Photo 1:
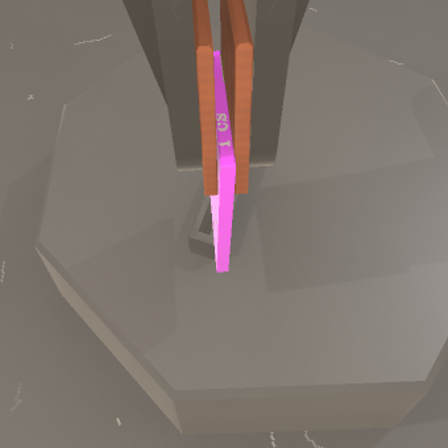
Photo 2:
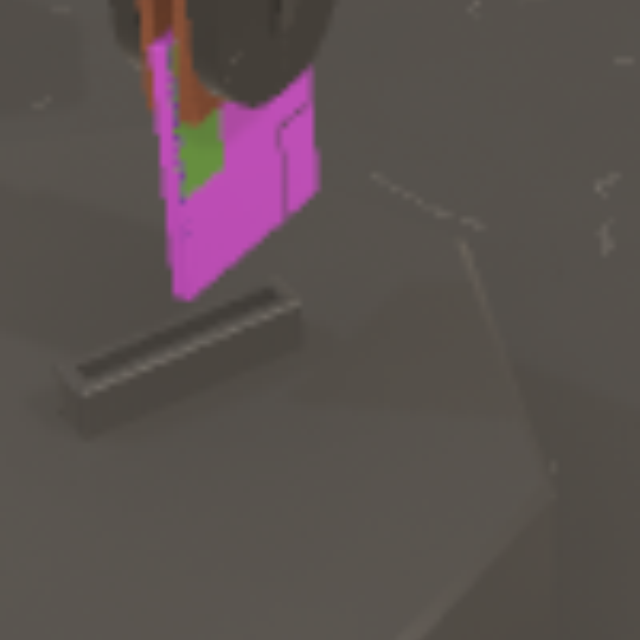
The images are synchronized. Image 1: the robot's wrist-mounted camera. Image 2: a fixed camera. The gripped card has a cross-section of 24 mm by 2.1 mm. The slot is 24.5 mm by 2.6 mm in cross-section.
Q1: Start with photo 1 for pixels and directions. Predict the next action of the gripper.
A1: Swing the gripped card's tail end 2° left, pivoting on its lower end. Turn it 22° clockwise, as seen from its tail end. Move the gripped card 1.2 mm right and 10.7 mm away from the camera. Then slide it straight in.
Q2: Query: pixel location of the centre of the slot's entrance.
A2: (222, 185)
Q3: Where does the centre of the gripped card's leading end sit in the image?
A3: (217, 212)
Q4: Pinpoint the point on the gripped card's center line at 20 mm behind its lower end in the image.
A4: (219, 150)
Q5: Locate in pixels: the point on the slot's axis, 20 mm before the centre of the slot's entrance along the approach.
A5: (220, 125)
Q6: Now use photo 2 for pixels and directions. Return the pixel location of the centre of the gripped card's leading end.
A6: (247, 243)
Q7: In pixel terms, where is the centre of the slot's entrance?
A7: (179, 332)
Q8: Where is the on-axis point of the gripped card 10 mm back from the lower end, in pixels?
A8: (241, 168)
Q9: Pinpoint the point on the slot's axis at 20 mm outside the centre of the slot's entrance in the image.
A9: (168, 185)
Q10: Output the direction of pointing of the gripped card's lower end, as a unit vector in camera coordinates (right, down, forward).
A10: [0.06, 0.87, 0.50]
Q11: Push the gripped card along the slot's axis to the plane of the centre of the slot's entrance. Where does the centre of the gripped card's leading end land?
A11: (250, 287)
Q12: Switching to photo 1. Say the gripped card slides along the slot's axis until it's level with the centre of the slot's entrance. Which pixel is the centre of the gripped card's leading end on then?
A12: (217, 229)
